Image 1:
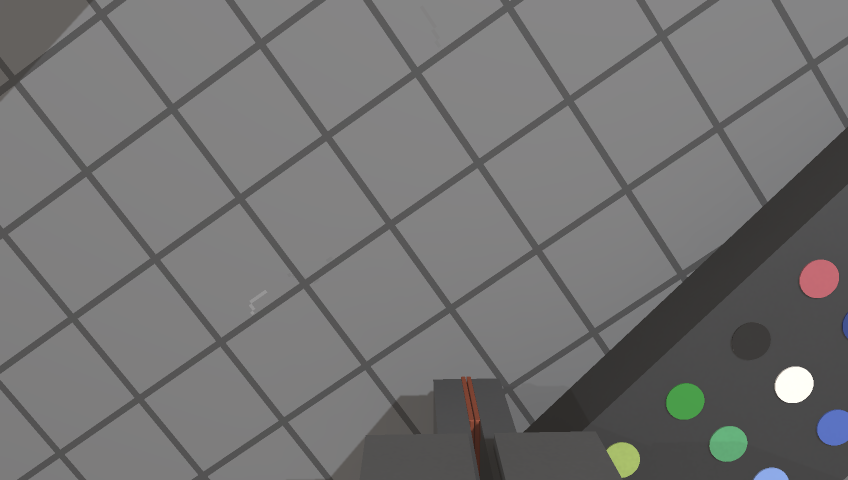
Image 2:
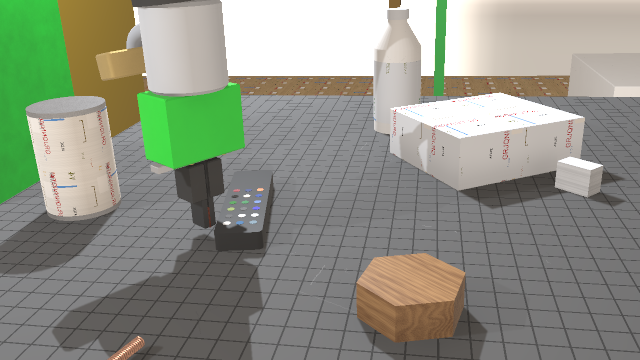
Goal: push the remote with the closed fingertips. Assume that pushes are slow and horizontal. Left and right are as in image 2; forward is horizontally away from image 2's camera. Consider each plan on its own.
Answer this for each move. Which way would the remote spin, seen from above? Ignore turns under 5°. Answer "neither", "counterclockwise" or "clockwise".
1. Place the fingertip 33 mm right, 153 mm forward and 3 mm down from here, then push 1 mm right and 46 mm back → neither
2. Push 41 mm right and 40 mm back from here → counterclockwise
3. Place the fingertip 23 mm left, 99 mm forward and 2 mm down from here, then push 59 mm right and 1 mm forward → clockwise
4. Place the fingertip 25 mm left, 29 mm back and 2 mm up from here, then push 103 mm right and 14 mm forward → counterclockwise
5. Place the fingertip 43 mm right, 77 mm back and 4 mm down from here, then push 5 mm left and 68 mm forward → neither
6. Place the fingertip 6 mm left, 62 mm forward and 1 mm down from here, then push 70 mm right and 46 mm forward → clockwise
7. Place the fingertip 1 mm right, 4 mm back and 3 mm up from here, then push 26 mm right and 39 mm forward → counterclockwise
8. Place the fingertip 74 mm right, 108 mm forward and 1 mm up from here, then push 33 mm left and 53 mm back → counterclockwise
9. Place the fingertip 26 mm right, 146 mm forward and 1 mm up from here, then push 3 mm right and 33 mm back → neither
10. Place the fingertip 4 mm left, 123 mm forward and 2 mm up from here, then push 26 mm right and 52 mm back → clockwise
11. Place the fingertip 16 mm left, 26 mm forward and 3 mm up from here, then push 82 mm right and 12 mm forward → counterclockwise
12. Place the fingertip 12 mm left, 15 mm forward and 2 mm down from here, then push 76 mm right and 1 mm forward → counterclockwise
